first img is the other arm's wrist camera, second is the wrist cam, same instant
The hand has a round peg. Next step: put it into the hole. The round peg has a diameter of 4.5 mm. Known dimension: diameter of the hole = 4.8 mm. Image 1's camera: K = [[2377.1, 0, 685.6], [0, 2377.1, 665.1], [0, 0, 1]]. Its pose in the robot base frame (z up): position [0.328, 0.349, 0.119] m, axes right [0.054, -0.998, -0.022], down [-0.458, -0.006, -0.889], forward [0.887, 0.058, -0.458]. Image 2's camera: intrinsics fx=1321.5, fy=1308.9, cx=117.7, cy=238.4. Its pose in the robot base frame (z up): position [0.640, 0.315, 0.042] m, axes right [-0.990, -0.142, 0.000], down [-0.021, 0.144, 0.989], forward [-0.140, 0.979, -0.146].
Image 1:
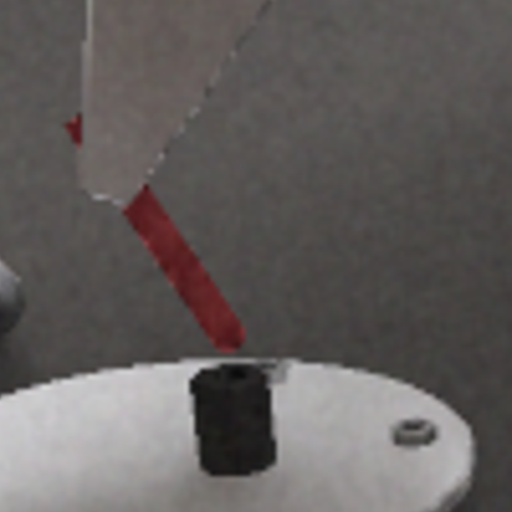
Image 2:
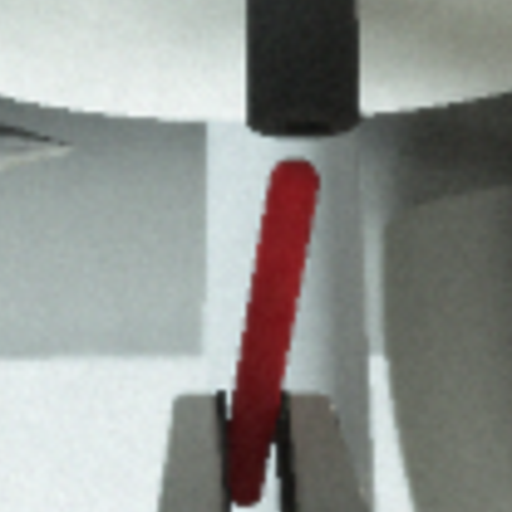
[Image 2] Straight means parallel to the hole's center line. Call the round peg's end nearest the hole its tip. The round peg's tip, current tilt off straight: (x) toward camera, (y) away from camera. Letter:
x
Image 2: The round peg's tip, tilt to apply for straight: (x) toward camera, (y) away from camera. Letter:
y
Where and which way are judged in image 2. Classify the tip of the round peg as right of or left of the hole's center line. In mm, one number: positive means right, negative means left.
-0.5
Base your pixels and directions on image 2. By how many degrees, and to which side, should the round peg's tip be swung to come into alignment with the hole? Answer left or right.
11 degrees, left
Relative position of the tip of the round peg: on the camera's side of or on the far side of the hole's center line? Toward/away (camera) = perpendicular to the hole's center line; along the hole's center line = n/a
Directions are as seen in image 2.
Camera's side
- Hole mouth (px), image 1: (228, 375)
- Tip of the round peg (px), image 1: (237, 349)
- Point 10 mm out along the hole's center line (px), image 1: (219, 299)
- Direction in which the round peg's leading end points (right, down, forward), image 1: [0.51, 0.80, 0.32]
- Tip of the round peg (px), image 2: (298, 159)
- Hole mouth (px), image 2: (303, 127)
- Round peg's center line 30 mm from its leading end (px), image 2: (245, 458)
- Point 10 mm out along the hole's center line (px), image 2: (305, 239)
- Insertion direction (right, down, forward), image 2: [0.00, -0.99, 0.15]
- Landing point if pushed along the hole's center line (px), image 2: (297, 124)
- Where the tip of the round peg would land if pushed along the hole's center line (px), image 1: (240, 372)
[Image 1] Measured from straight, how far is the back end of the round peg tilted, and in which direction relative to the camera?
11°, away from the camera
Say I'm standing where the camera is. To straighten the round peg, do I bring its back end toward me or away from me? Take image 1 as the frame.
Toward
